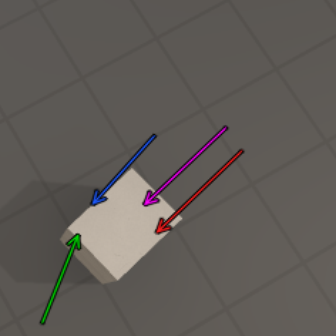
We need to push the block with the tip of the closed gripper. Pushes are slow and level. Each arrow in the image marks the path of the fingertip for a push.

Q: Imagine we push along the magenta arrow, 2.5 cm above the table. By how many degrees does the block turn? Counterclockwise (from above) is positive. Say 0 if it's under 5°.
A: 0
